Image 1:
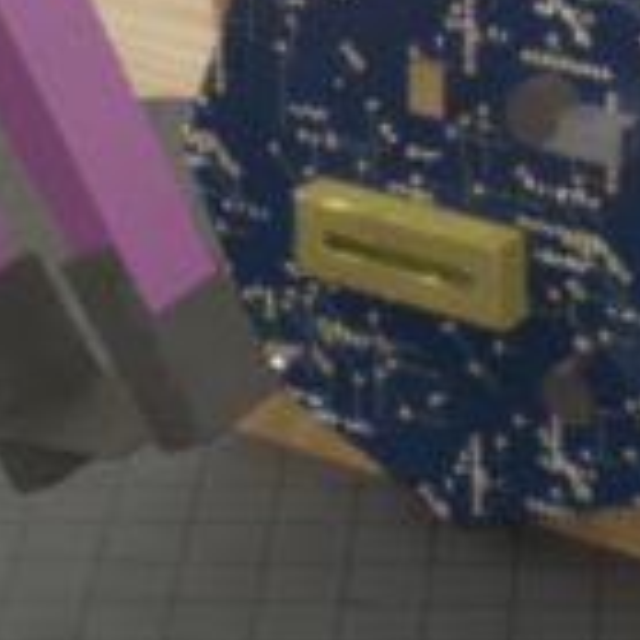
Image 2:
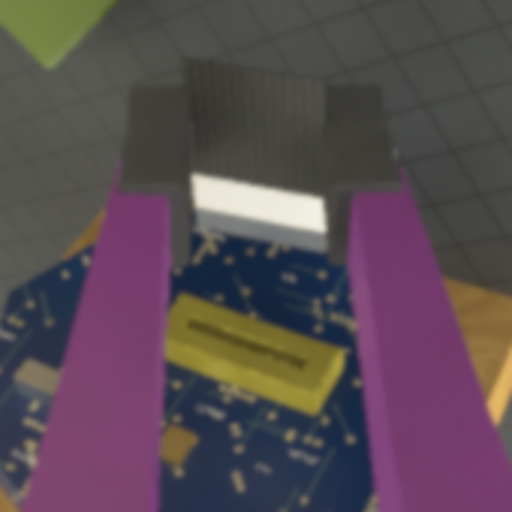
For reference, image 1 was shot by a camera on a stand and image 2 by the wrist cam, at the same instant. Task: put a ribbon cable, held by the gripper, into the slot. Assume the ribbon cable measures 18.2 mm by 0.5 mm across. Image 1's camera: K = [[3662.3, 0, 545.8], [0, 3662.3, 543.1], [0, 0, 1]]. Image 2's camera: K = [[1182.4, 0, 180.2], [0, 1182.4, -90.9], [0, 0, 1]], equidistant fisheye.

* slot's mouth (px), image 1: (394, 261)
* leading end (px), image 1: (238, 341)
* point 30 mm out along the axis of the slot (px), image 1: (217, 359)
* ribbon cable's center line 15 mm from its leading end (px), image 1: (144, 393)
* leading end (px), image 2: (261, 238)
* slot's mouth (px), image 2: (245, 342)
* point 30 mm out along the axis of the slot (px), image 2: (236, 203)
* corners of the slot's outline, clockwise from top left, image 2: (191, 316), (308, 358), (302, 367), (185, 325)
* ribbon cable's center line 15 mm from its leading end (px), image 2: (257, 158)
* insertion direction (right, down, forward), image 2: [0.08, 0.86, 0.51]
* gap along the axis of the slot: 23.2 mm
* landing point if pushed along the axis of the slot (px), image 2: (266, 342)
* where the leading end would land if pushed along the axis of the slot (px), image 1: (374, 266)
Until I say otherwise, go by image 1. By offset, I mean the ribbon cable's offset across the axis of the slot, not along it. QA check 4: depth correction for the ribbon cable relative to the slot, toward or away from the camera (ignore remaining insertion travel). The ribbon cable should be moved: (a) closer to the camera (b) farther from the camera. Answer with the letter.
a
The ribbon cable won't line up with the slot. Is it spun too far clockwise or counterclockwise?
It's spun 9° too far counterclockwise.
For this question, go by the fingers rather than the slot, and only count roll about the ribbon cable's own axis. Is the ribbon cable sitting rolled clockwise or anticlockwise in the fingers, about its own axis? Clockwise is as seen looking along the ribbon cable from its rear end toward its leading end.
clockwise
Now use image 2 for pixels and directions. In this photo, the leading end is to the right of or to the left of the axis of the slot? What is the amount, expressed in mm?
3.1 mm right
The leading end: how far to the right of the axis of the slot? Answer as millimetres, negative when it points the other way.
3.1
